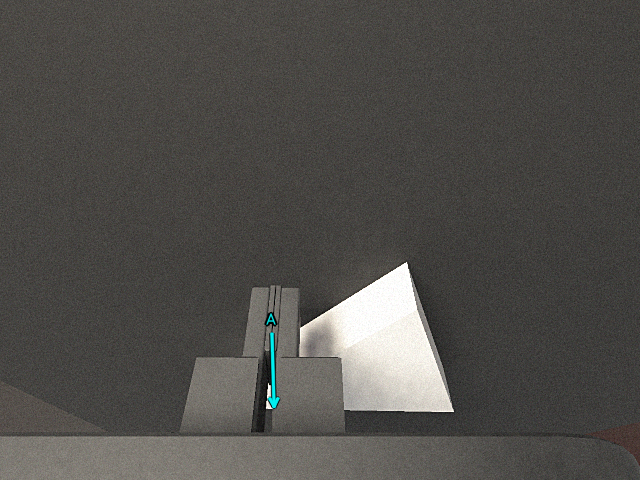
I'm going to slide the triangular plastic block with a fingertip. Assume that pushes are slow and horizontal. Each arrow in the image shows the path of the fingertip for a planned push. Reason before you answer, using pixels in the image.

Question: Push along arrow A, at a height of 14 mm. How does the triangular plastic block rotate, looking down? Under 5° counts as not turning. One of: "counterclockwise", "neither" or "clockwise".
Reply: Center of mass: [363, 358]
Path: [271, 333] to [274, 406]
Looking along the push, its line passes 34 mm right of the center of mass.
Pushing on the right turns it counterclockwise.
Answer: counterclockwise
